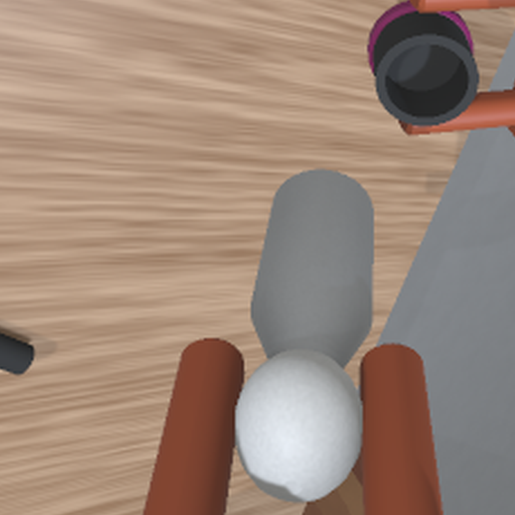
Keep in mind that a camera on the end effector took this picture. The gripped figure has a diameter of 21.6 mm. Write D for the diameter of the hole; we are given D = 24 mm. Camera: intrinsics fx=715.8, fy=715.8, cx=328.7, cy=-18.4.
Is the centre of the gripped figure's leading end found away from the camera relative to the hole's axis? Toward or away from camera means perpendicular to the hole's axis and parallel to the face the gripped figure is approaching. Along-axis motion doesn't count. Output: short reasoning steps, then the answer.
Leading end at (322, 210), hole at (426, 81)
Gap along the axis ≈ 58.2 mm
Pushed straight in, it lands at (328, 78)
Its miss has a component of 11.2 px toward the camera
Scale that way ≈ 3.08 px/mm
Offset = 11.2 / 3.08 = 3.6 mm
Answer: No
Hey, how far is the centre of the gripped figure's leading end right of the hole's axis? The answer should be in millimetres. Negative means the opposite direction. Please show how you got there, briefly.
Leading end at (322, 210), hole at (426, 81)
Gap along the axis ≈ 58.2 mm
Pushed straight in, it lands at (328, 78)
Its miss has a component of 97.6 px left
Scale that way ≈ 3.48 px/mm
Offset = 97.6 / 3.48 = 28.0 mm
Answer: -28.0
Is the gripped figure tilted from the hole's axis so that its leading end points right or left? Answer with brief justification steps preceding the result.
Leading end at (322, 210)
50 mm back along its center line: (297, 433)
If it were straight, that would be at (312, 433)
The difference has a component of 14.9 px left
At about 6.77 px/mm, that's 14.9 / 6.77 = 2.2 mm
Its rear end leans asin(2.2 / 50) = 3° that way, so its leading end points right
Answer: Right
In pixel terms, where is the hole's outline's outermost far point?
(429, 117)
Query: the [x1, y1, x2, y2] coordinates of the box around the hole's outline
[385, 44, 468, 117]
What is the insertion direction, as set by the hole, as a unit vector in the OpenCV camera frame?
[0.02, -0.36, 0.93]
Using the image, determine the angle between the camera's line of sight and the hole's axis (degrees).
29
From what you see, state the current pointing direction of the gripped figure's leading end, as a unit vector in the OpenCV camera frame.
[0.06, -0.36, 0.93]
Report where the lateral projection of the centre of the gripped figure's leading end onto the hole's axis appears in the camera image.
(456, 215)
